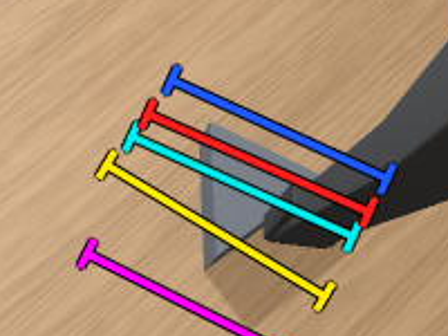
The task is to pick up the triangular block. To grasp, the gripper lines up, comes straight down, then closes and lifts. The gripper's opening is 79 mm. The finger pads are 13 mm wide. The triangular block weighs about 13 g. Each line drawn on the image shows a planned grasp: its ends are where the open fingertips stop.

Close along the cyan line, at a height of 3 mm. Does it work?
Yes.
